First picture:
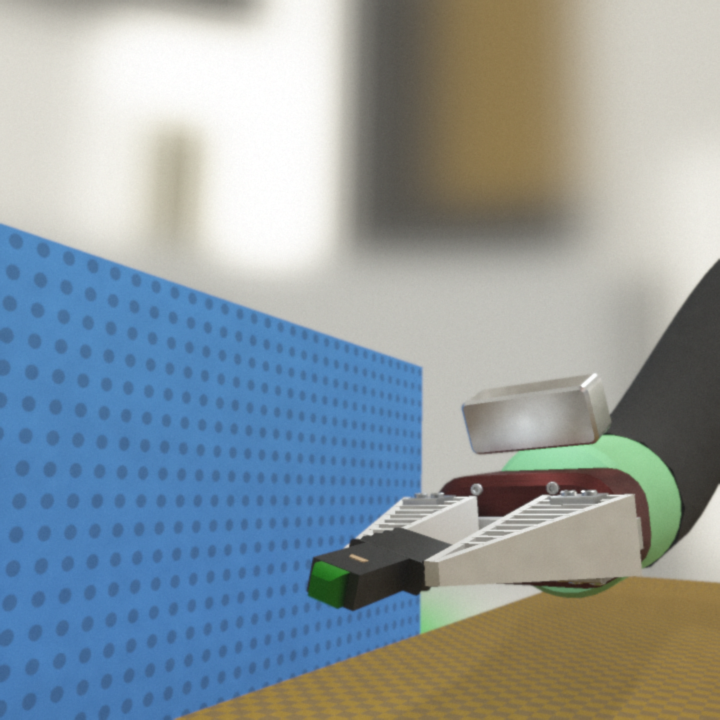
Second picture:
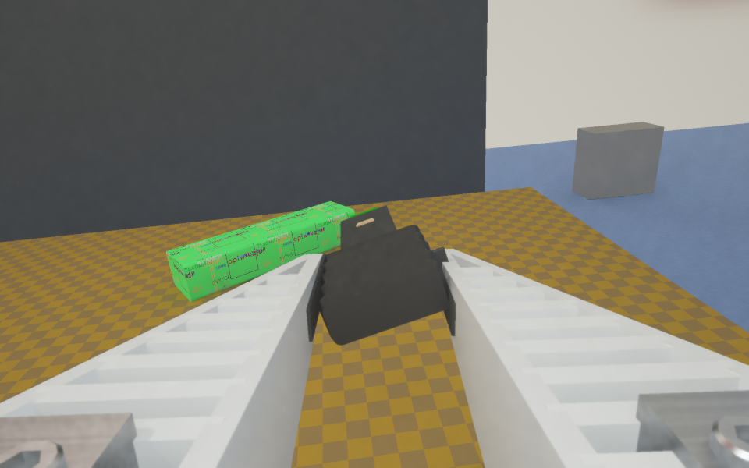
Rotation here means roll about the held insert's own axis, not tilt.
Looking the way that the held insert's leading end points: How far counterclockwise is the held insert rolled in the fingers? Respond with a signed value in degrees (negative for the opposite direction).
16.6

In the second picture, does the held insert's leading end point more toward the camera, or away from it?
away

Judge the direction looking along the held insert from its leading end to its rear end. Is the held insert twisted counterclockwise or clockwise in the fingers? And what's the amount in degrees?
16.6° clockwise
